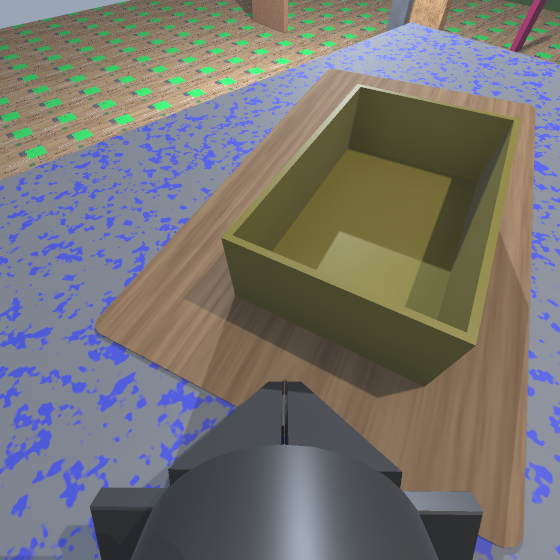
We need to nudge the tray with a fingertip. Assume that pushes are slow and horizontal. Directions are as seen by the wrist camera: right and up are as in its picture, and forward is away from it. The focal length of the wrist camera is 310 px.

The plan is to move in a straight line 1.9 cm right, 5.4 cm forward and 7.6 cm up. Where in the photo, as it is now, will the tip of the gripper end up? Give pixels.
(313, 237)

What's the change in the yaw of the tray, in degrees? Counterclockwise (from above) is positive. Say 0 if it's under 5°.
-11

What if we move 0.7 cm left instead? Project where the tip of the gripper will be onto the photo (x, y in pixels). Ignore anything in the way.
(268, 388)
